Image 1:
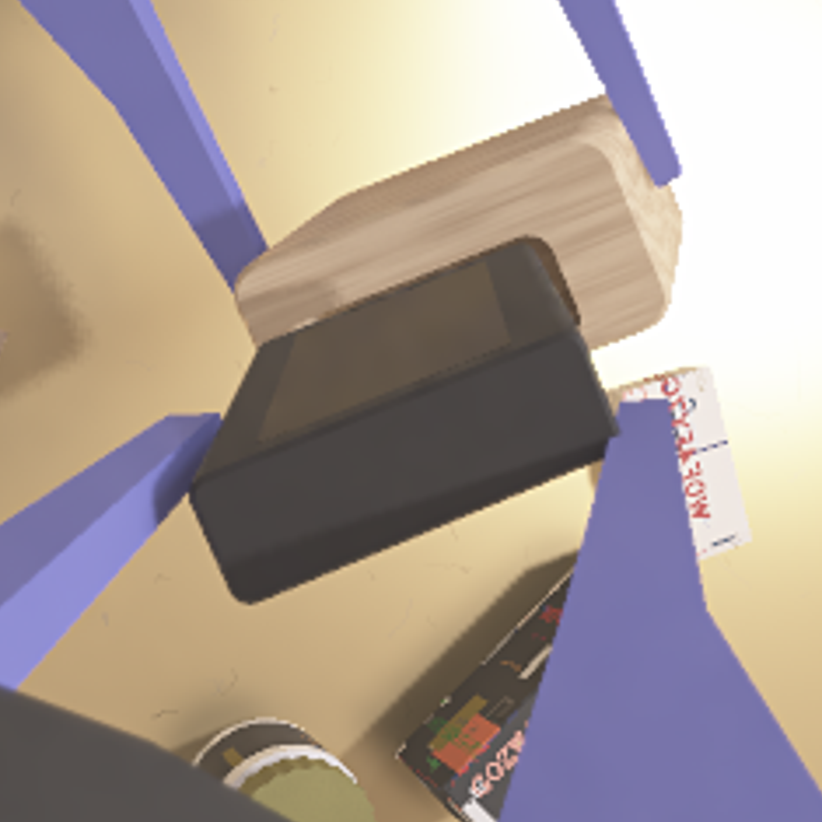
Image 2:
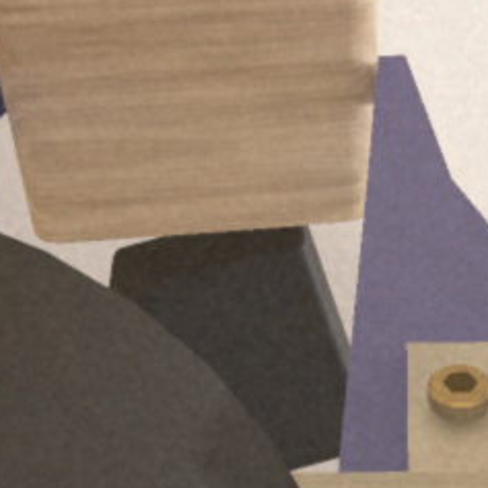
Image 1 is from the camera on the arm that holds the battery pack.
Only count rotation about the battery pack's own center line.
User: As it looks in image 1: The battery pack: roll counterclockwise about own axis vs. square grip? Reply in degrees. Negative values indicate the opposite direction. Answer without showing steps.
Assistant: 18
